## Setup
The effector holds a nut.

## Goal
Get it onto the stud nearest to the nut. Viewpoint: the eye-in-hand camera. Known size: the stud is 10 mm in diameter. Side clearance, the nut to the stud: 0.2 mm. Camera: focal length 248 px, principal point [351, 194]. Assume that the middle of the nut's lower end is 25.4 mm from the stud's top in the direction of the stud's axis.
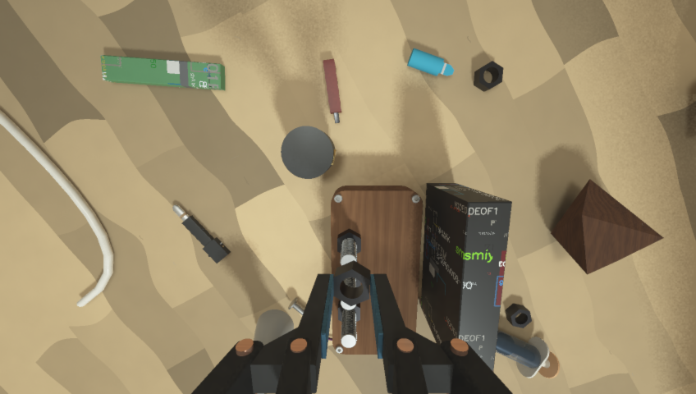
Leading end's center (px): [353, 277]
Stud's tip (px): [348, 262]
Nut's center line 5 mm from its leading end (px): [352, 283]
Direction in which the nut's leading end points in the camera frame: [0.10, -0.22, 0.97]
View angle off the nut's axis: 32°
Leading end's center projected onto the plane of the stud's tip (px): [353, 255]
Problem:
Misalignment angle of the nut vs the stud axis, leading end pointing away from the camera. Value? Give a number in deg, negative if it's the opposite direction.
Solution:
-3
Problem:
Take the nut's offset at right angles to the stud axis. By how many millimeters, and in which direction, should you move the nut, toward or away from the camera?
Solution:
4.3 mm away from the camera
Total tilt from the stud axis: 6°
